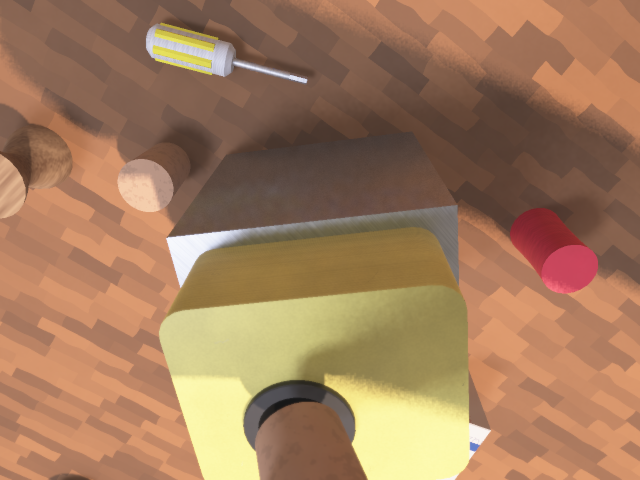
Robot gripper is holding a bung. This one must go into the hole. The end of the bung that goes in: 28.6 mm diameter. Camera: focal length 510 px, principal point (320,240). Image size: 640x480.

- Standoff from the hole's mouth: 18.5 mm

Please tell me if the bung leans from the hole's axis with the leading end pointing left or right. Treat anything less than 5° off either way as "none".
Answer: Left

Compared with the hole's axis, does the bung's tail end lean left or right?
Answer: Right
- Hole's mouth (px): (299,429)

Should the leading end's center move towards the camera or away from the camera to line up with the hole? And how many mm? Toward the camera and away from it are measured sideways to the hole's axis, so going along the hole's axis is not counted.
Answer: Away, 15.5 mm
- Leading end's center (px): (299,437)
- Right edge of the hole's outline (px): (340,432)
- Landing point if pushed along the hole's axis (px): (302,395)
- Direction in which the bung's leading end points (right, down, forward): [-0.25, -0.40, 0.88]
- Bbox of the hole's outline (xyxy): [258, 397, 340, 459]

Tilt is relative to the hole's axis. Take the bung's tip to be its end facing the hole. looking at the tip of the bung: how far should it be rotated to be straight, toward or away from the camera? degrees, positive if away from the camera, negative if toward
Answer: -2°

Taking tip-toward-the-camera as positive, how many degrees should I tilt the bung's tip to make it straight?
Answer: 2 degrees
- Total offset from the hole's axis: 15.5 mm
